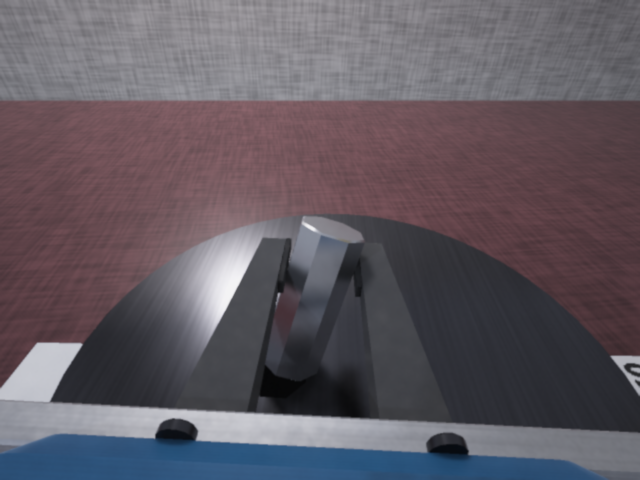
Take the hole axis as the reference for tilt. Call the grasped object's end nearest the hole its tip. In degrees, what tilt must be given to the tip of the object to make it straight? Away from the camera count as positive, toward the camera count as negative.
+17°
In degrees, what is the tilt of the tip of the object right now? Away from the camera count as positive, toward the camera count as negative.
-17°
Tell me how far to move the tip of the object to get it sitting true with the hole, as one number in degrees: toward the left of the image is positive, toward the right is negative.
-18°
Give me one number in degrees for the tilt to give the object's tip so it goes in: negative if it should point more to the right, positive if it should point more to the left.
-18°
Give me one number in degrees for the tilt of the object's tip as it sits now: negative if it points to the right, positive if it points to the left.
+18°
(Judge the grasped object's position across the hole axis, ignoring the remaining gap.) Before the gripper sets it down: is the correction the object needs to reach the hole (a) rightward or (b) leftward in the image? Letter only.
b
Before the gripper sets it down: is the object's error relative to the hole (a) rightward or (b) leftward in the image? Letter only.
a
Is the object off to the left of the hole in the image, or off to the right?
It's off to the right.
